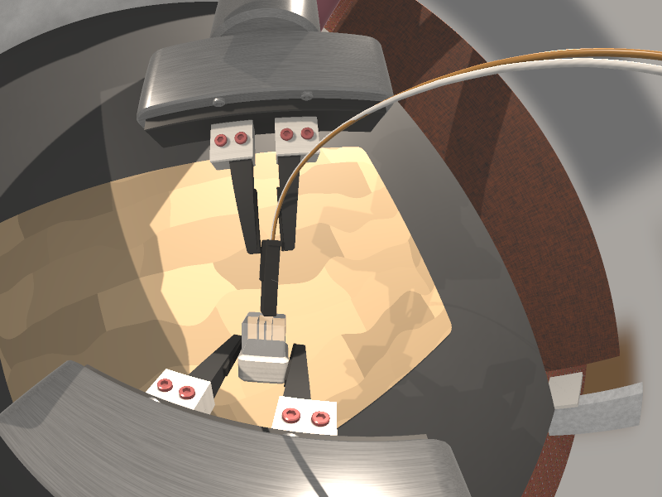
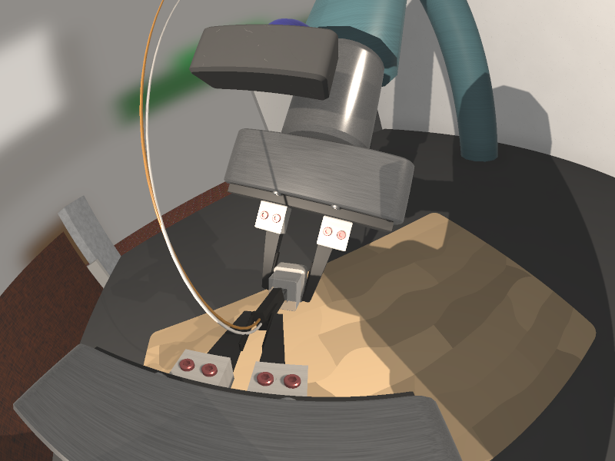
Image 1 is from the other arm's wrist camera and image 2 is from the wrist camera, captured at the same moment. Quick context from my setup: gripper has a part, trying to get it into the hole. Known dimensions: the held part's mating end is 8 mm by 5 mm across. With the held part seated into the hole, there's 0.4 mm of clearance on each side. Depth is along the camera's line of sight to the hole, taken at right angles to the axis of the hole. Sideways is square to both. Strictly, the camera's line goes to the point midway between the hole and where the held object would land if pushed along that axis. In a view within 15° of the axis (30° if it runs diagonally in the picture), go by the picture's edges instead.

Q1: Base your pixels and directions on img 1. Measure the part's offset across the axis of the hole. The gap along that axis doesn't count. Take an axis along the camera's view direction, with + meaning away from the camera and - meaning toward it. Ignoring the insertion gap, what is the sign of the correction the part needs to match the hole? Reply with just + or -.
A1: +
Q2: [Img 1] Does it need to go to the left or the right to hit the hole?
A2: left
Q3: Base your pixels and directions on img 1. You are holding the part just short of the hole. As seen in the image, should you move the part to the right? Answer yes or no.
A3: No
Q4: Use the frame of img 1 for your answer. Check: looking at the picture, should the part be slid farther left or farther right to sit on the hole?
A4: Farther left
